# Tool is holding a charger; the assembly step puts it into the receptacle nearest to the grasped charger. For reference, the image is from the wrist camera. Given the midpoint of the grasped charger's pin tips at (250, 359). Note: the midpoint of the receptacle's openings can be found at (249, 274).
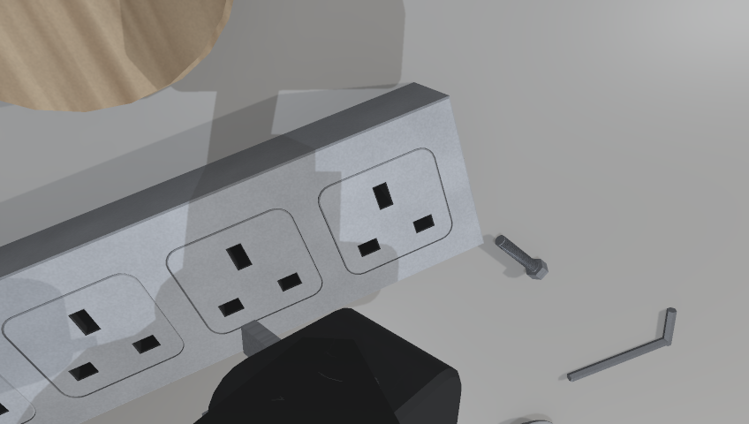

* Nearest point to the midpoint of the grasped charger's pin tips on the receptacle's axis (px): (250, 359)
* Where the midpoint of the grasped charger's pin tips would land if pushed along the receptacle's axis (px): (249, 274)
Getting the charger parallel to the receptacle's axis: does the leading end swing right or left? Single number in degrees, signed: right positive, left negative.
31
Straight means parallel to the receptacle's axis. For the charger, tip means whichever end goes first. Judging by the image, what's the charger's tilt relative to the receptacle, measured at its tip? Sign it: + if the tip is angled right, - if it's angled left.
-31°
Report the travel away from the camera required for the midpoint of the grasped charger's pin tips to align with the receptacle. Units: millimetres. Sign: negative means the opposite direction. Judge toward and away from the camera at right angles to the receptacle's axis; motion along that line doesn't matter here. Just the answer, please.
0
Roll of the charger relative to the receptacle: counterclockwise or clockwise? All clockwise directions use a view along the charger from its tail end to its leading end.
Clockwise
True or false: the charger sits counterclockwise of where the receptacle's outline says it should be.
False.
